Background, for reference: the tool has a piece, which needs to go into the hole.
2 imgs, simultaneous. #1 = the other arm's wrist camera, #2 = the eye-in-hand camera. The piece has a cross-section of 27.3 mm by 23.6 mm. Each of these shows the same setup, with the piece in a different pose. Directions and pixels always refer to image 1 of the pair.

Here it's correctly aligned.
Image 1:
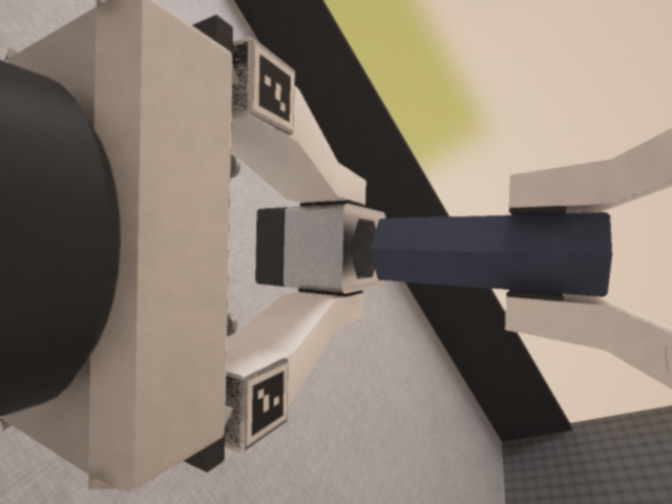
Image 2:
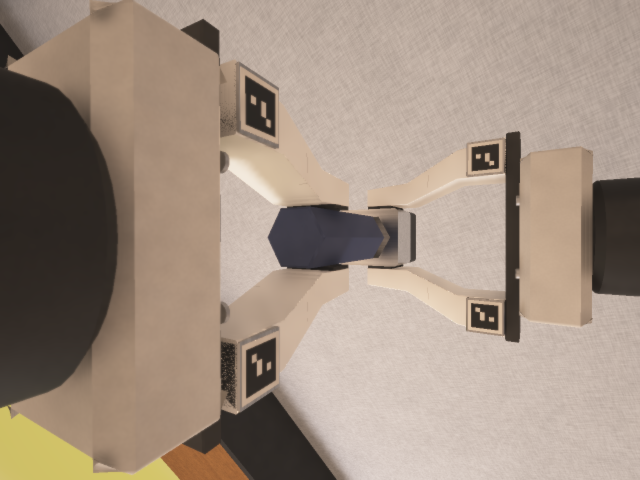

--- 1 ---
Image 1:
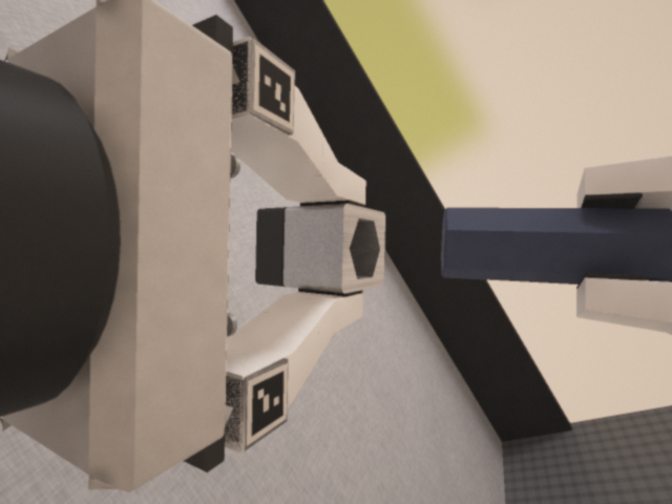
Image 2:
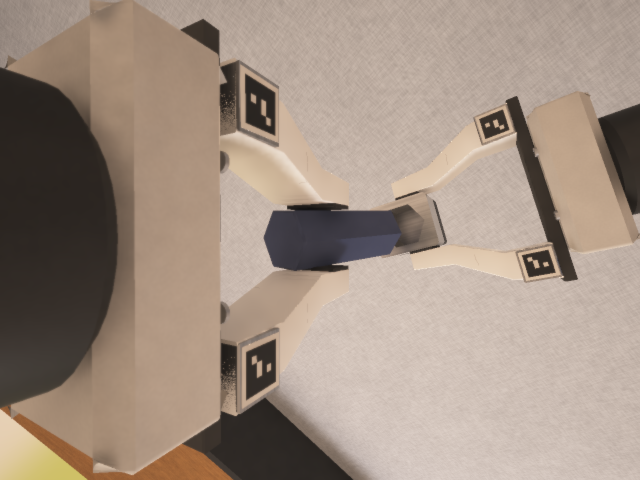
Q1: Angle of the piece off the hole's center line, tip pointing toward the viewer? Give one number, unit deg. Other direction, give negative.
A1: 17
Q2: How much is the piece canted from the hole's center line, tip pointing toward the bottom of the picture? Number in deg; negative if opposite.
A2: -1
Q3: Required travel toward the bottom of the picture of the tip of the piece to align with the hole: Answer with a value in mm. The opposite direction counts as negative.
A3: 2.8
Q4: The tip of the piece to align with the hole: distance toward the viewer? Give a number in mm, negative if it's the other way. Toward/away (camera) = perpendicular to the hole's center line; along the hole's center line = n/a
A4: 6.0
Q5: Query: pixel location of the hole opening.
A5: (366, 248)
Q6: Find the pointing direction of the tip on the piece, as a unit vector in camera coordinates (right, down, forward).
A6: [-0.97, -0.04, 0.25]

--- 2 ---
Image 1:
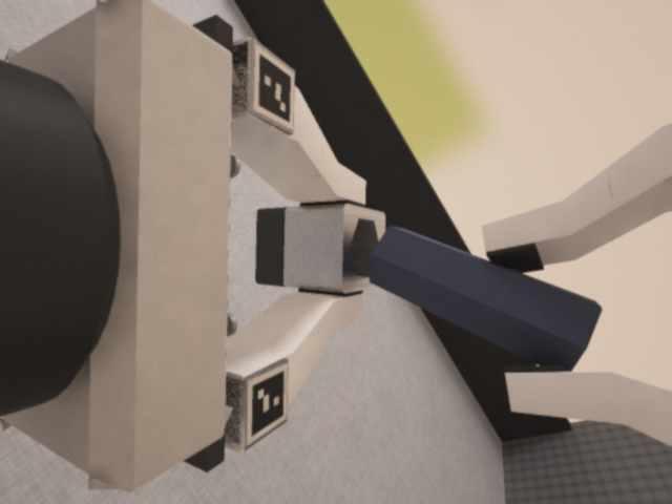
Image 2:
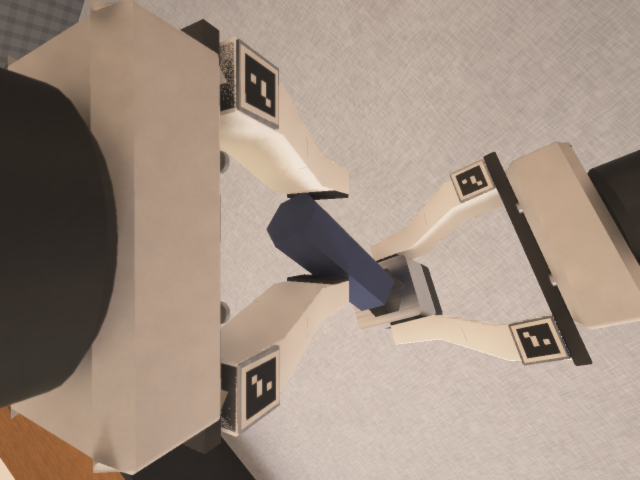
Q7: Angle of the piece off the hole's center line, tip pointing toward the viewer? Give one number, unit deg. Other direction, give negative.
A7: 0
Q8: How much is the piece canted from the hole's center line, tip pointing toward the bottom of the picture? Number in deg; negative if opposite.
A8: -20
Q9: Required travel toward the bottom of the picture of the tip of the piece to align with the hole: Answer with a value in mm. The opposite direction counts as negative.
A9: -1.8
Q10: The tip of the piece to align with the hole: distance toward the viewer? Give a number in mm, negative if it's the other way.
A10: 1.5
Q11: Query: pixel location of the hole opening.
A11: (366, 248)
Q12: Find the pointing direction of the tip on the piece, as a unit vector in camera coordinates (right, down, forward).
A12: [-0.79, -0.37, 0.50]

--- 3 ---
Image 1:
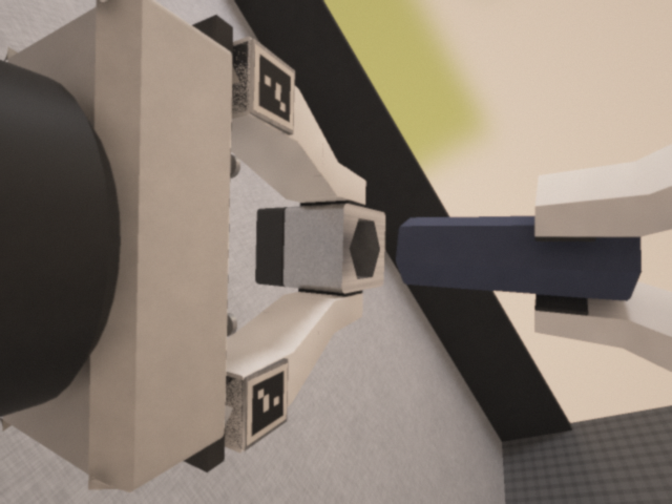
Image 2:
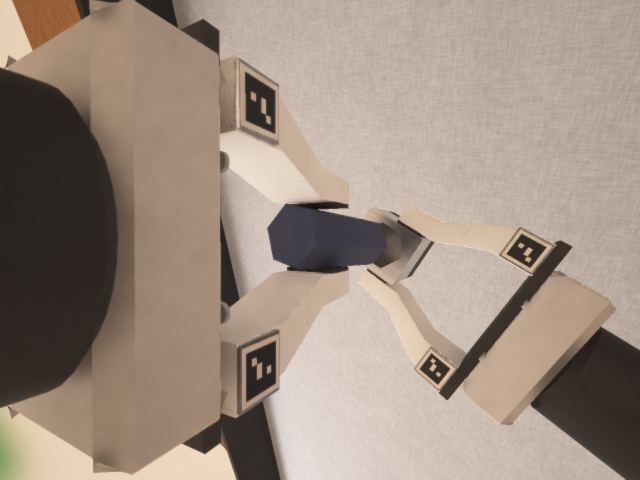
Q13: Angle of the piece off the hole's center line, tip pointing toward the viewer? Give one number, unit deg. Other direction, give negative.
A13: 4
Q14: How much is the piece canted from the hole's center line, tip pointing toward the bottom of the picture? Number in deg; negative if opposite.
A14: 0
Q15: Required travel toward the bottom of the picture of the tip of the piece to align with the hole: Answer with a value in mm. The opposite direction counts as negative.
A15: -0.2
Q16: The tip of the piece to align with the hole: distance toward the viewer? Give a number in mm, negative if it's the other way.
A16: 4.8
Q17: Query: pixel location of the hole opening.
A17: (366, 248)
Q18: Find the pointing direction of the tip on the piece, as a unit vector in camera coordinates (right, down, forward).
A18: [-0.88, -0.03, 0.47]

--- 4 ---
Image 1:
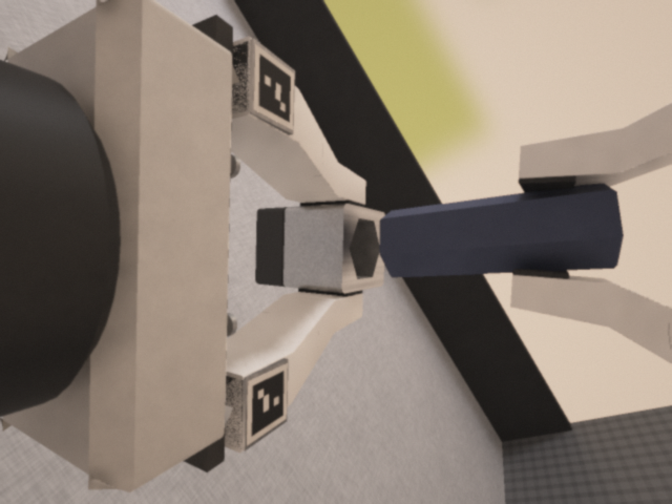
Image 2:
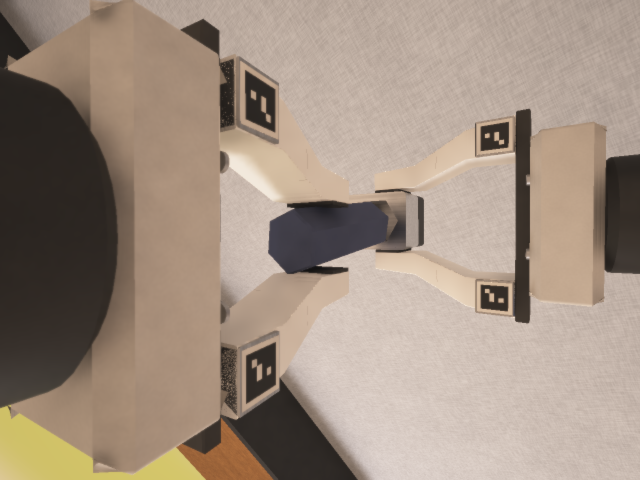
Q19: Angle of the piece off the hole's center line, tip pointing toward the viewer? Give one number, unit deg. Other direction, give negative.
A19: 4
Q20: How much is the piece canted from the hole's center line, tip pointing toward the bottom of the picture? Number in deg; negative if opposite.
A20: 6
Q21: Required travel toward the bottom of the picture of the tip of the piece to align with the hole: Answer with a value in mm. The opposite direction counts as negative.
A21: 2.3
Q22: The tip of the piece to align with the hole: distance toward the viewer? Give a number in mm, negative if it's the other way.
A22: -0.1
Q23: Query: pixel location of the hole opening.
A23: (366, 248)
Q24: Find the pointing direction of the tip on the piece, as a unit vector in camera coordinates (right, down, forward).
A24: [-0.88, 0.07, 0.47]

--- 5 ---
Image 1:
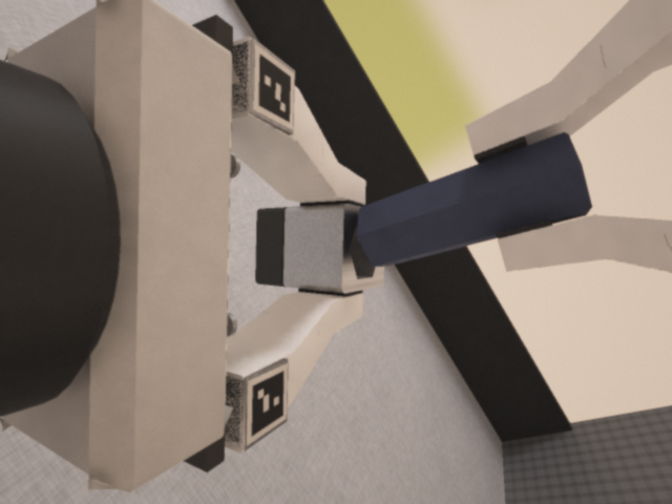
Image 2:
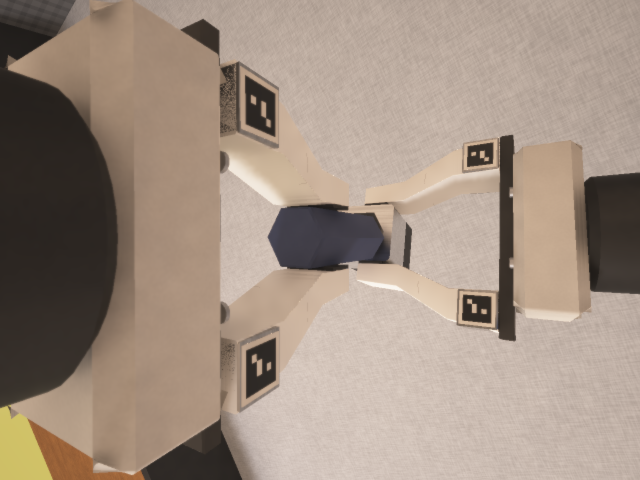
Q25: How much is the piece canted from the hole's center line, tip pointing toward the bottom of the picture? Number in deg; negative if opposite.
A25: 16
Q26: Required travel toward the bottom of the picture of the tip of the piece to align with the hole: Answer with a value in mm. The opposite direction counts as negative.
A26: 4.3
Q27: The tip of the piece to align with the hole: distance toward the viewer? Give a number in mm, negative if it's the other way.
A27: -2.5
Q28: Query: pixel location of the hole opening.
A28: (366, 248)
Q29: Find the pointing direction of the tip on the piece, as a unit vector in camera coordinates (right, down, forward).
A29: [-0.82, 0.25, 0.52]
